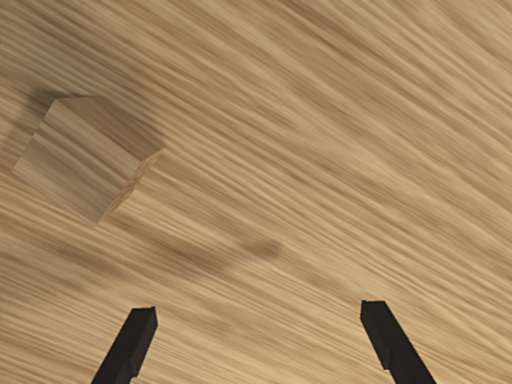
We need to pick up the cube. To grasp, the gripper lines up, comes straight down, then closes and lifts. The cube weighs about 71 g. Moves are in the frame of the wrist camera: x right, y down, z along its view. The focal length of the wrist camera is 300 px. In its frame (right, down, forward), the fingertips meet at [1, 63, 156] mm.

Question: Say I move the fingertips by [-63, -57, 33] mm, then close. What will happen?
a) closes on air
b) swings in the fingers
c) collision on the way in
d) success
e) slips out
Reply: e
